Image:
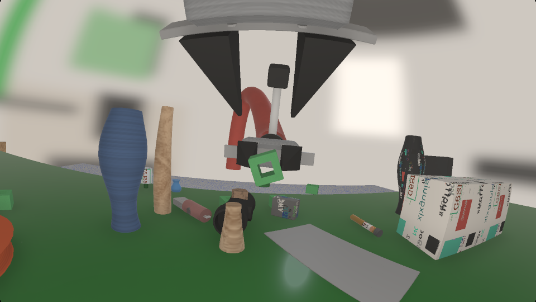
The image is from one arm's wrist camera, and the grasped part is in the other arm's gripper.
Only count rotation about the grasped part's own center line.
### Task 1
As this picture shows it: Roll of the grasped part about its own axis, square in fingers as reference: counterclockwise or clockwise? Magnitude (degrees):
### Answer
21° counterclockwise
